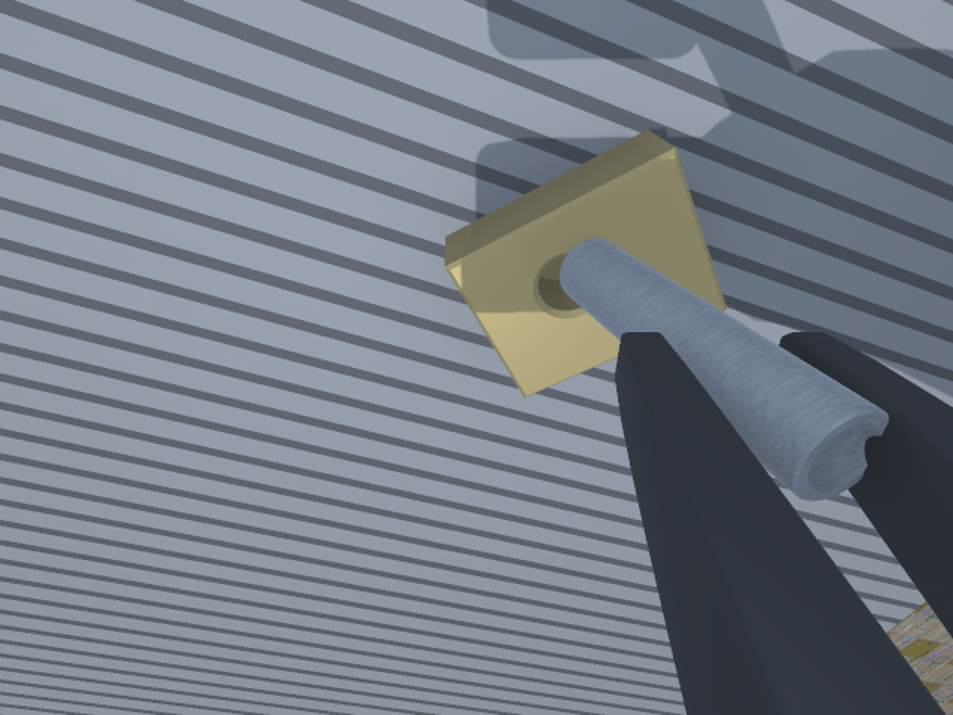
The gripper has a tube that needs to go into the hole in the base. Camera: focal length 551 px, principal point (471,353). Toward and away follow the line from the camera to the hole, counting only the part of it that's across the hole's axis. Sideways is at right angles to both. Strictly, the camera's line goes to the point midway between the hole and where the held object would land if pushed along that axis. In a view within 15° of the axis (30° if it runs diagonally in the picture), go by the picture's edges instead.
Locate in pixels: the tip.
(589,269)

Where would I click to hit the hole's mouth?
(569,286)

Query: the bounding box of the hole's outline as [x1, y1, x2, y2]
[539, 257, 600, 313]

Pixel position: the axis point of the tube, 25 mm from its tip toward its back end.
(654,317)

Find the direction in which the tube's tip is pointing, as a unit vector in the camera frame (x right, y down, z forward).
[-0.31, -0.48, 0.82]

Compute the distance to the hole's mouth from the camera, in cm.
13.9 cm

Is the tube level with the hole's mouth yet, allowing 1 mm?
No

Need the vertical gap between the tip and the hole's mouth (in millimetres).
9.7

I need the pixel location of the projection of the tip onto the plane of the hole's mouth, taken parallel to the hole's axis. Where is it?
(580,253)

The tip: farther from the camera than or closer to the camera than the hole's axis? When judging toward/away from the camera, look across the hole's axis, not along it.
Closer

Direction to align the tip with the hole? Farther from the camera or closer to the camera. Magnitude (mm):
6.8 mm farther

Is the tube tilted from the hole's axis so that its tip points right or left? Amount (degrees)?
15° left

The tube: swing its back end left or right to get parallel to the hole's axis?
Left

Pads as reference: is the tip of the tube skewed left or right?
Left
